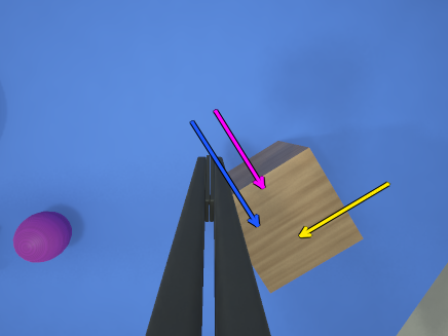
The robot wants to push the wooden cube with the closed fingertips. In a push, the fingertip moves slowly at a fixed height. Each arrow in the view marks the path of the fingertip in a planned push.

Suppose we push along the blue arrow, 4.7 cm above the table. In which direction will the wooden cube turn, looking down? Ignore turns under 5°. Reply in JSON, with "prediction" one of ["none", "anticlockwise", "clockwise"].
{"prediction": "anticlockwise"}
